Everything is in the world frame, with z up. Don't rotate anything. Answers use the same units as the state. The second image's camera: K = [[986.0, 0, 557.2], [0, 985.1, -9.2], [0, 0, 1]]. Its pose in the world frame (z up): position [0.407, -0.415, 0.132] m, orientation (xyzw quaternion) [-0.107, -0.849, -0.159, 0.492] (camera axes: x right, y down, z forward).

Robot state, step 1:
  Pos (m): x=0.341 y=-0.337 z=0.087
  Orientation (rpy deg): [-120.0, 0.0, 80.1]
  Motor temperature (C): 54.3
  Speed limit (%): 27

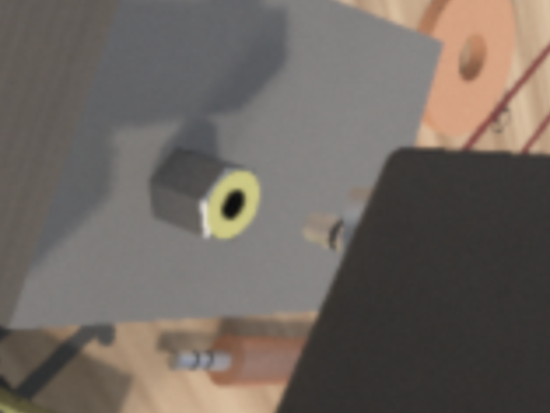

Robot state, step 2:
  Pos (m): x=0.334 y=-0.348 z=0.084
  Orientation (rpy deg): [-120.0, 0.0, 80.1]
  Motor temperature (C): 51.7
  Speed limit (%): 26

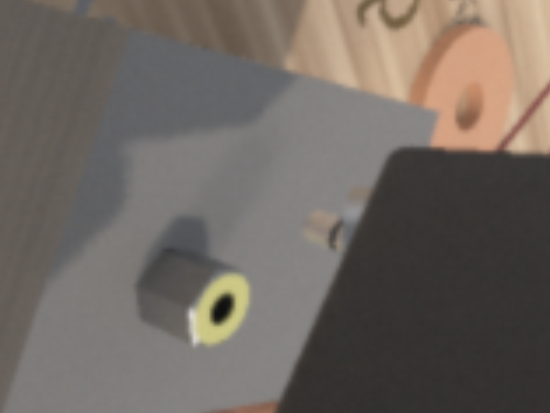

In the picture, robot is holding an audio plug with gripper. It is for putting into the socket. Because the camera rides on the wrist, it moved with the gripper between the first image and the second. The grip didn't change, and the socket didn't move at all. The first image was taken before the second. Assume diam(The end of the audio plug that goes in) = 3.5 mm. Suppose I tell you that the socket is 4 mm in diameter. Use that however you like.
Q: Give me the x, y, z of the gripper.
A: x=0.334 y=-0.348 z=0.084
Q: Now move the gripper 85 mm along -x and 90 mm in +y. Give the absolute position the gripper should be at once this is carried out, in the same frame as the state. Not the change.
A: x=0.249 y=-0.258 z=0.084
